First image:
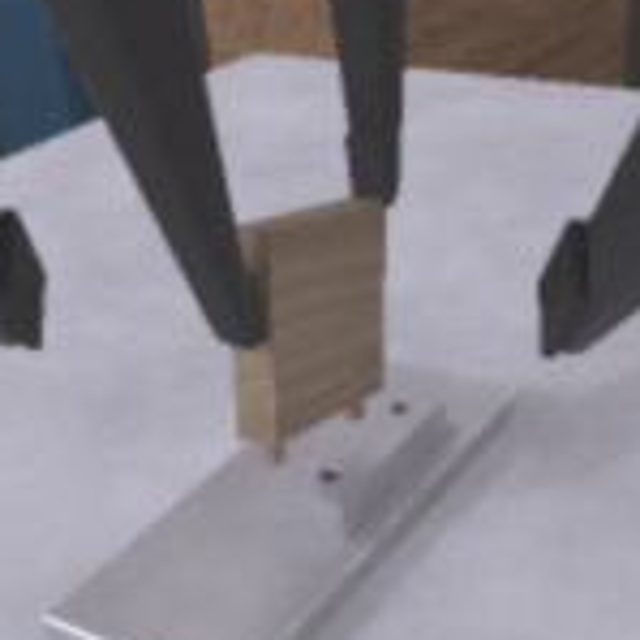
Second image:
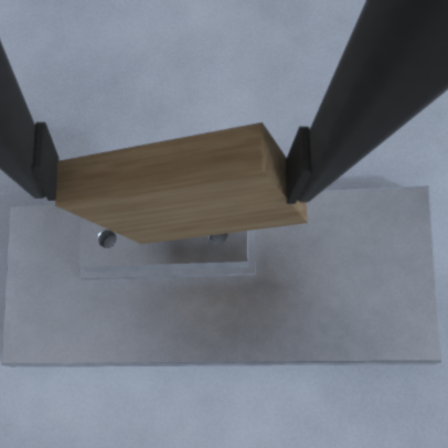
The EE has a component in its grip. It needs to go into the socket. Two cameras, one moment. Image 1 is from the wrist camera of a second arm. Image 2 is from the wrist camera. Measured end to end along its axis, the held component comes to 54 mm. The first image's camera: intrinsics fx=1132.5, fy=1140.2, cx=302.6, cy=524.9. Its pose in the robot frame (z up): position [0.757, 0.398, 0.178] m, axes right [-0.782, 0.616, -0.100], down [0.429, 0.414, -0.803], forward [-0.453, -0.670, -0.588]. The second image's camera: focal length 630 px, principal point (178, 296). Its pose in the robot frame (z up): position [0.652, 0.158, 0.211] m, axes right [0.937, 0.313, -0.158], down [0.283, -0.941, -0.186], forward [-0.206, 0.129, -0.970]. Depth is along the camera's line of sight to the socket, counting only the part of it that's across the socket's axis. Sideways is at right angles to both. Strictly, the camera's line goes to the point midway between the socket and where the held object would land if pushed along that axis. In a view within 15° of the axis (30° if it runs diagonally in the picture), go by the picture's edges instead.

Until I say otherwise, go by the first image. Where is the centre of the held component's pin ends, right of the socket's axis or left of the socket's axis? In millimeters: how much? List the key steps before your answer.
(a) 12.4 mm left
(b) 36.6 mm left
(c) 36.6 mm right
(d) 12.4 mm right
Bottom at (316, 440), socket at (365, 440)
Gap along the axis ≈ 12.7 mm
Pushed straight in, it lands at (321, 483)
Its miss has a component of 48.5 px left
Scale that way ≈ 3.92 px/mm
Offset = 48.5 / 3.92 = 12.4 mm
So: a
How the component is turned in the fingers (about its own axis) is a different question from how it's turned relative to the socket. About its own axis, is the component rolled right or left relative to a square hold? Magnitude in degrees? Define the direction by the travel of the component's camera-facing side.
right, 3 degrees
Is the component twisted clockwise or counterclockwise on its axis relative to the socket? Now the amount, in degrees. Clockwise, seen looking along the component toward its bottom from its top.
counterclockwise, 2 degrees
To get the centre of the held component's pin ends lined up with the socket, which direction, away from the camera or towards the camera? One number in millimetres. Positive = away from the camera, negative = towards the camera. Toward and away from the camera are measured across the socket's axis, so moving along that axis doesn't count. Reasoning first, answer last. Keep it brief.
The first image: bottom at (316, 440), socket at (365, 440)
The second image: bottom at (226, 221), socket at (161, 236)
Let g be the gap along the axis, d the offset away from the first image's camera, and s the offset to the right in the first image
s ≈ -12.4 mm
In the first image it looks 1.0 mm out along the axis: 0.85 g + 0.53 d + 0.01 s = 1.0
In the second image it looks 18.5 mm across the axis (right is positive): -1.0 d - 0.04 s = 18.5
Solving: g = 12.5 mm, d = -18.0 mm
So: 18.0
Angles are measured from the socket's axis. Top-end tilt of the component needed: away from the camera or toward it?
The top end needs tilting 13° toward the camera.
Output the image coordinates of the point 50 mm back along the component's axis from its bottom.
(311, 228)
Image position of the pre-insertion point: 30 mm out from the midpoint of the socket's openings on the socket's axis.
(357, 336)
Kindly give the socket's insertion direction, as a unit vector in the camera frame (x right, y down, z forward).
[0.10, 0.80, 0.59]
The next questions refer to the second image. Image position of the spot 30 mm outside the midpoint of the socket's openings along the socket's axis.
(141, 206)
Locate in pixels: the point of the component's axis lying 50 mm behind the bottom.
(158, 170)
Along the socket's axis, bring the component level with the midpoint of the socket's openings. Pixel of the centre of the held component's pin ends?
(230, 233)
